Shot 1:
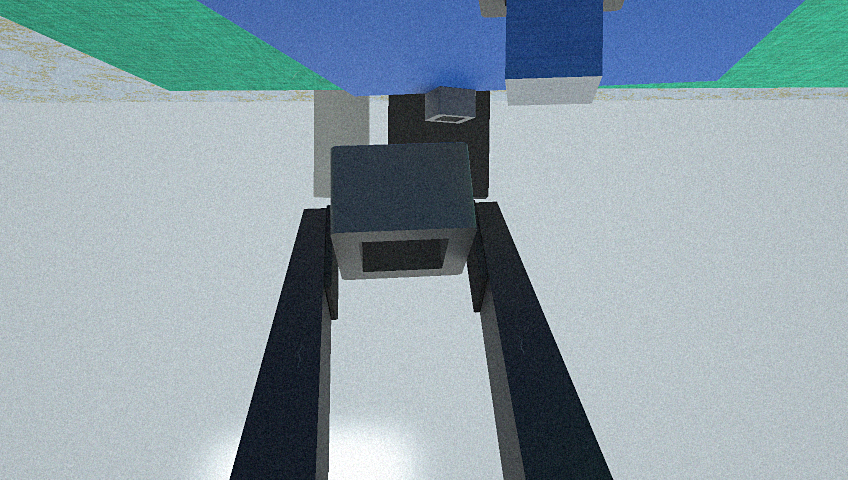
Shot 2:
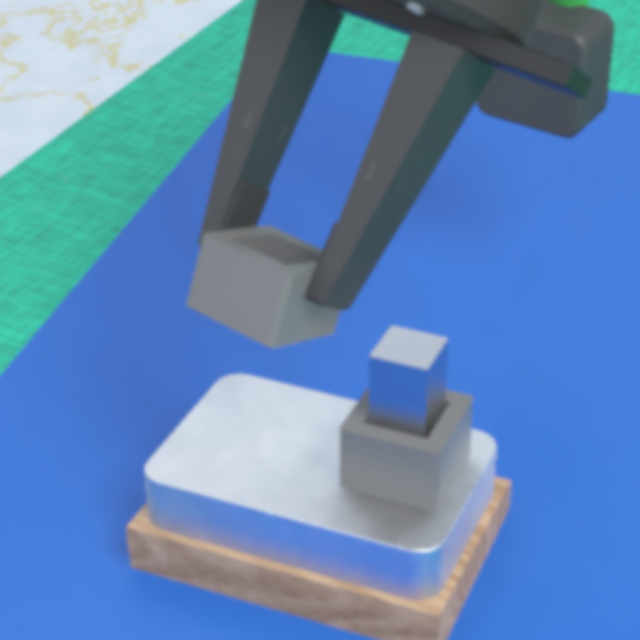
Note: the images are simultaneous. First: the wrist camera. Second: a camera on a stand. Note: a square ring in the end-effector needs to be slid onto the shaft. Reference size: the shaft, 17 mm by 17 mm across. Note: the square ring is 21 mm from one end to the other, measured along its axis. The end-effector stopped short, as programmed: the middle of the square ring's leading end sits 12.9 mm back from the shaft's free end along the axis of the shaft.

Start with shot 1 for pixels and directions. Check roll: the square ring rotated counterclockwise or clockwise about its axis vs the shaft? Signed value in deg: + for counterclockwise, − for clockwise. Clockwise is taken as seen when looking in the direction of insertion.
-13
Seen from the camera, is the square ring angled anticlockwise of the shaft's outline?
No
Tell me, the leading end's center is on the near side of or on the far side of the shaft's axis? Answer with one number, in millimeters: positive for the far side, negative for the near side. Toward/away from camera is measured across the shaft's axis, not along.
25.3
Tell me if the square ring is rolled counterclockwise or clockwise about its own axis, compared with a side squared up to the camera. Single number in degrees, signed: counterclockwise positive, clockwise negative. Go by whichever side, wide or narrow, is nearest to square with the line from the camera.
-2
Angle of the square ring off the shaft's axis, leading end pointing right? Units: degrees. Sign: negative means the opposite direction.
-6
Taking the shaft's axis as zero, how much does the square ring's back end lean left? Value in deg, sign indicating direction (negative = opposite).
-6
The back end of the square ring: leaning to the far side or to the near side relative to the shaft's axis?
near side
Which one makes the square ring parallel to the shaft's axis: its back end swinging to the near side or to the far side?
far side
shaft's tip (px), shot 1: (551, 92)
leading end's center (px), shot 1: (398, 176)
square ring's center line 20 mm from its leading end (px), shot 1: (403, 254)
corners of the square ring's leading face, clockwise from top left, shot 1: (329, 145), (468, 141), (454, 201), (341, 206)
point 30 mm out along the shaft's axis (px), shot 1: (548, 247)
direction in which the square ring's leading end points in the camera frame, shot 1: [-0.07, -0.92, 0.38]
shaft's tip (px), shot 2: (409, 347)
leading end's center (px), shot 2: (260, 320)
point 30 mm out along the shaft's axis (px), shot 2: (411, 252)
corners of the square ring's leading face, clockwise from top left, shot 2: (183, 305), (251, 293), (336, 334), (271, 349)
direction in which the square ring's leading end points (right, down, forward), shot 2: [-0.26, 0.92, 0.28]
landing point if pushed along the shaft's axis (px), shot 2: (261, 359)
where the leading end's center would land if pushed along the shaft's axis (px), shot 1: (400, 123)
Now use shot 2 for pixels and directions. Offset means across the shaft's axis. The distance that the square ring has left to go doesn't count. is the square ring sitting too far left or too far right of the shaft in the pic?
too far left
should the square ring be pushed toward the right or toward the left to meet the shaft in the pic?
toward the right
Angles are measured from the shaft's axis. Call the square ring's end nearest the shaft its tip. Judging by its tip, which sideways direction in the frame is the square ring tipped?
Left
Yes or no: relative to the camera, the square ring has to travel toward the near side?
No
